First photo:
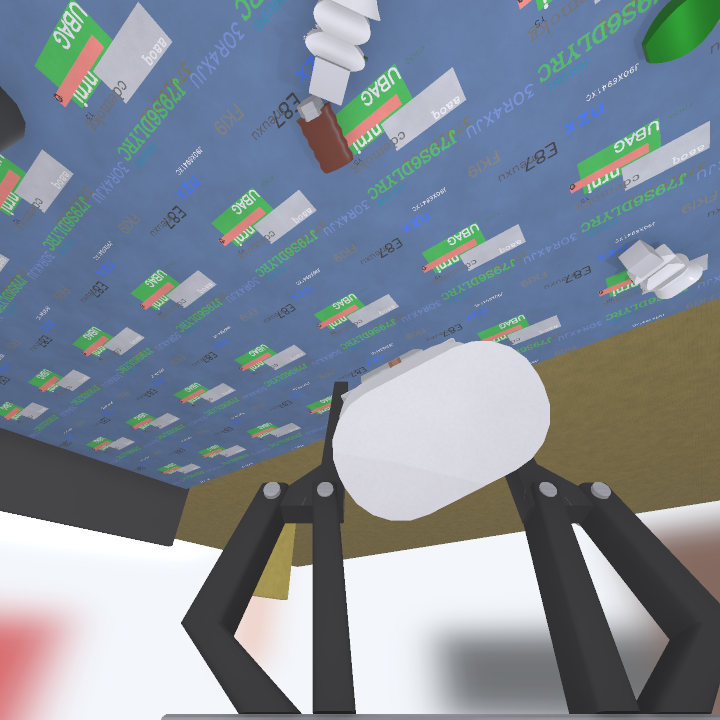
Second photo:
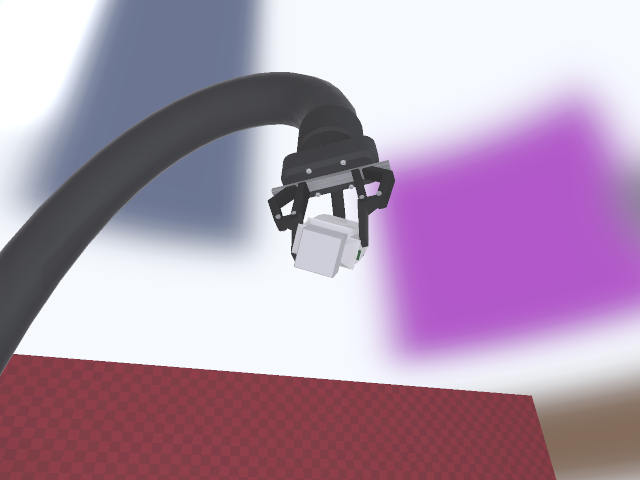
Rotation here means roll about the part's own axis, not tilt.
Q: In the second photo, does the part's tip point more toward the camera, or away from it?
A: Toward

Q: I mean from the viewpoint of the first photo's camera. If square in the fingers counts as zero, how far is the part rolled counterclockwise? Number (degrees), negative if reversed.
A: +28
